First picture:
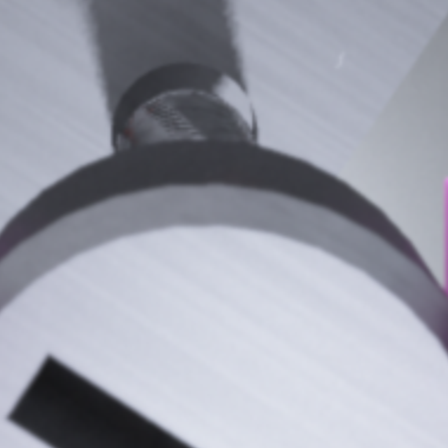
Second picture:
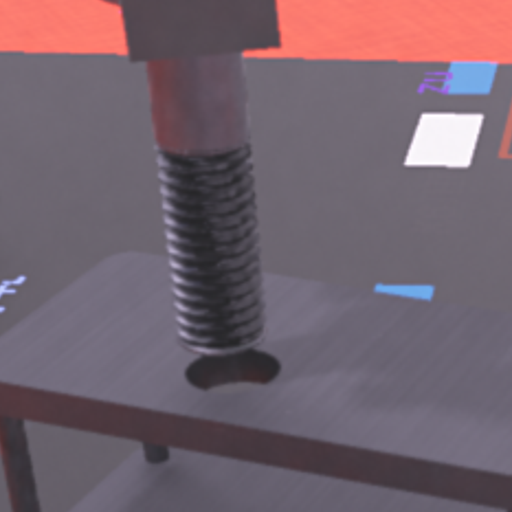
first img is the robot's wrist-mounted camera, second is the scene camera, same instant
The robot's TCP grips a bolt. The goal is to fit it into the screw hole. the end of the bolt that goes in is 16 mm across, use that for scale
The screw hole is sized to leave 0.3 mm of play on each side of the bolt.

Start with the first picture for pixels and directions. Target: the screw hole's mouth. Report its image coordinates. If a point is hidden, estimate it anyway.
(184, 135)
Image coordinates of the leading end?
(187, 159)
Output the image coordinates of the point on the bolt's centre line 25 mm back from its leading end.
(190, 222)
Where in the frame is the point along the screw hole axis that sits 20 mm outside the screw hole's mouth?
(191, 181)
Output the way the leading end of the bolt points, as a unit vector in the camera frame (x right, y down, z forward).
[0.06, -0.08, 1.00]
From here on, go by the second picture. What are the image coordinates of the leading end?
(222, 337)
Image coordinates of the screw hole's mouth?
(233, 370)
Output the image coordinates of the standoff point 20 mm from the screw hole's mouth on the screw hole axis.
(220, 266)
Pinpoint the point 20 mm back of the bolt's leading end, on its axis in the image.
(211, 230)
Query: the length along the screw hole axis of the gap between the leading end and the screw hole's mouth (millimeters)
7
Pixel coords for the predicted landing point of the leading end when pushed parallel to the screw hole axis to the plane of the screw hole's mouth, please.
(226, 371)
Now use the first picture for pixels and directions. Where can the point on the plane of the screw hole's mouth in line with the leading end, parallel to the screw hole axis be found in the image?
(184, 145)
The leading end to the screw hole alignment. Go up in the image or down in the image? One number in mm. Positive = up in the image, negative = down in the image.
1
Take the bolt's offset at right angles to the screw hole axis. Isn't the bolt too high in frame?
No
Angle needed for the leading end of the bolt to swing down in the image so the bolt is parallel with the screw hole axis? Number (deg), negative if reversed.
-1
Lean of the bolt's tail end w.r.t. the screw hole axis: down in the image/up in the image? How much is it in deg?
1° up
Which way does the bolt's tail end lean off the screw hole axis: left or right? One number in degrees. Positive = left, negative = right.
1
